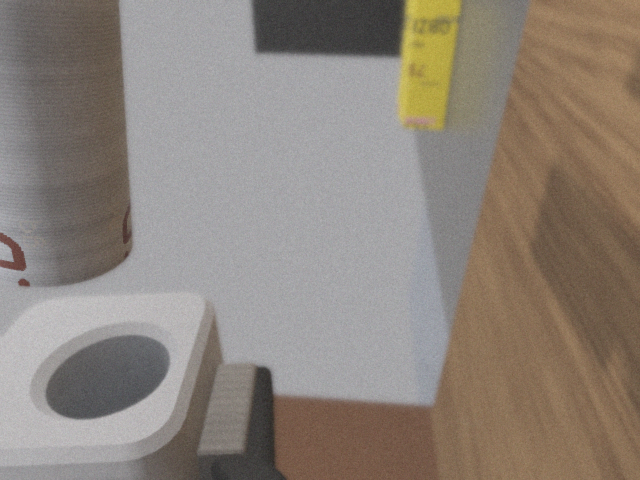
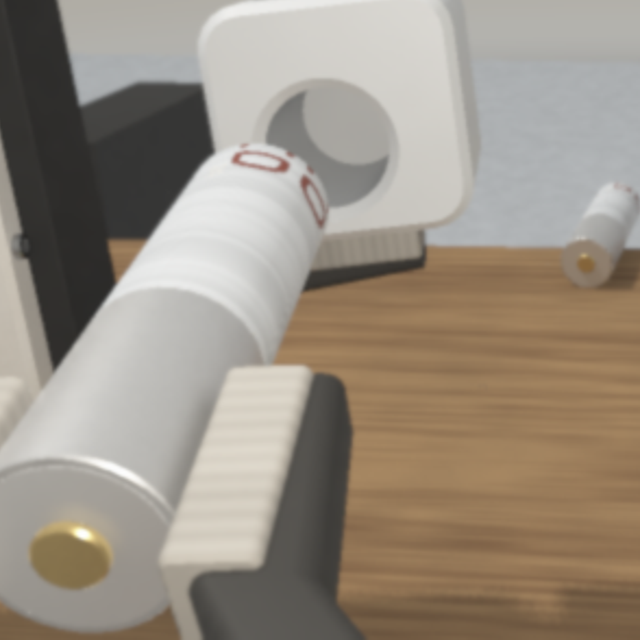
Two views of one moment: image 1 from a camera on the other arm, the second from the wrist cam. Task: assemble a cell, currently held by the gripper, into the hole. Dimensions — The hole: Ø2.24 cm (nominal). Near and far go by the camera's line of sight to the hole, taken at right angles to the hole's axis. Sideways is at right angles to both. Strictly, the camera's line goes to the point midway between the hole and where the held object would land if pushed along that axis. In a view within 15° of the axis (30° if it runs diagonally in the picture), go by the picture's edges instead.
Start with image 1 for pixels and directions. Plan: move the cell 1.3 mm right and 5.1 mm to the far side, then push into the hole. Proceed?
No. Swing the cell's rear end 8° left and 7° to the far side, pivoting on its tip. Then make that move, and guide it straight in.
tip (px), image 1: x=59, y=248
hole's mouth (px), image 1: x=107, y=364
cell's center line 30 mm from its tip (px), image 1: x=28, y=37
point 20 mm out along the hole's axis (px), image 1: x=78, y=275
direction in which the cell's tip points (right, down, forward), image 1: [-0.14, 0.85, 0.50]
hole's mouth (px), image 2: x=325, y=150
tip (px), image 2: x=260, y=205
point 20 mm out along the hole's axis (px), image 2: x=302, y=179
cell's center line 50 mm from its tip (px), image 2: x=148, y=412
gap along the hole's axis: 27.9 mm
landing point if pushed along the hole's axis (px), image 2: x=298, y=162
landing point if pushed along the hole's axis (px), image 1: x=105, y=384

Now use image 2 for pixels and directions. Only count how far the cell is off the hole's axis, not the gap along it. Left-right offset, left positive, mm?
4.8 mm
